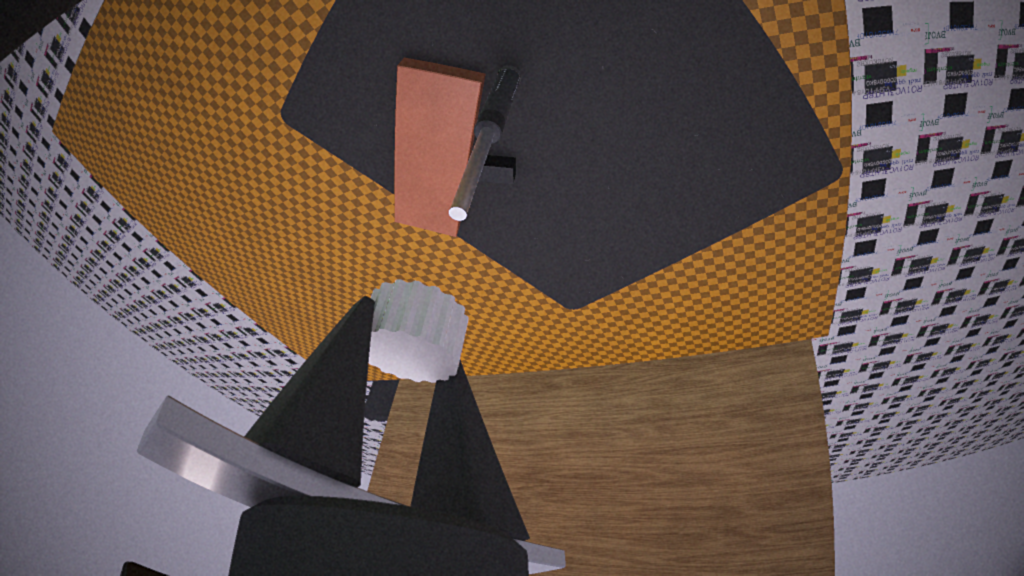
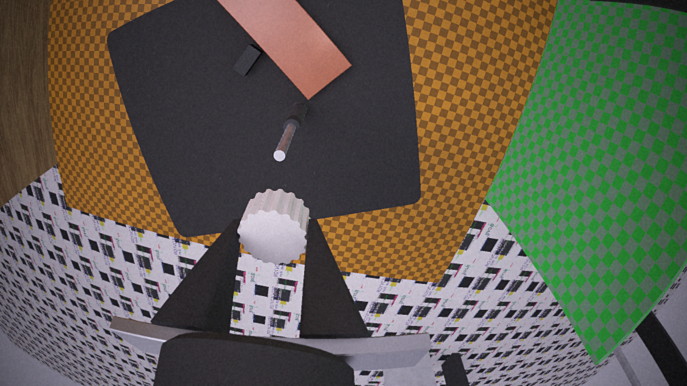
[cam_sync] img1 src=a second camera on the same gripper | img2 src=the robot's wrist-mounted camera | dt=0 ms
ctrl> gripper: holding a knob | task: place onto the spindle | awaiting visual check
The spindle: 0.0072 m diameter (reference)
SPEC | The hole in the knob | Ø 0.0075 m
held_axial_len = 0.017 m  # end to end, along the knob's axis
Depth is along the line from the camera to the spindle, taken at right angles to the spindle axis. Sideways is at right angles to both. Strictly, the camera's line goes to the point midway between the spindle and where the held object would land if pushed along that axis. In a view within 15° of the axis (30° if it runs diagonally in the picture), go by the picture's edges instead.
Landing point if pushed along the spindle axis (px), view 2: (291,168)
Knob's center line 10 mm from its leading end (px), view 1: (411,338)
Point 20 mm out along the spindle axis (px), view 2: (273,169)
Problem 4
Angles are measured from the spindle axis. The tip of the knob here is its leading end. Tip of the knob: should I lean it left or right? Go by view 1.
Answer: Right.
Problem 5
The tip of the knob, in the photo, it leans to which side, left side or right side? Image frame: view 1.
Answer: left
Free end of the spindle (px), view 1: (457,213)
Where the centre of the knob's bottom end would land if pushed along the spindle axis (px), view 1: (460,193)
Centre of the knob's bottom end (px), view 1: (419,311)
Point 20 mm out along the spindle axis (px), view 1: (444,251)
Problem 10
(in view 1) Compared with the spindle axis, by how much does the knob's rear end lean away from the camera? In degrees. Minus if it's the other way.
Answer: -1.4
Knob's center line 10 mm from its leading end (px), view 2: (274,229)
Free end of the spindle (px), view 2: (279,155)
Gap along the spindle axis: 54 mm
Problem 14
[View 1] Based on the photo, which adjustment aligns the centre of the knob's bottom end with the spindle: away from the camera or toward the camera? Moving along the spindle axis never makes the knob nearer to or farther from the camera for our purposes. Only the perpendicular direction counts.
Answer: Away
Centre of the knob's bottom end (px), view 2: (278,216)
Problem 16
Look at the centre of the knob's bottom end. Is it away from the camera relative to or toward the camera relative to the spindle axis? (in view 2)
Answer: Away
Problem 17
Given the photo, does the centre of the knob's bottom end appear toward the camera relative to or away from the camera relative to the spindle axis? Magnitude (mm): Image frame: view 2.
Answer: Away, 5 mm
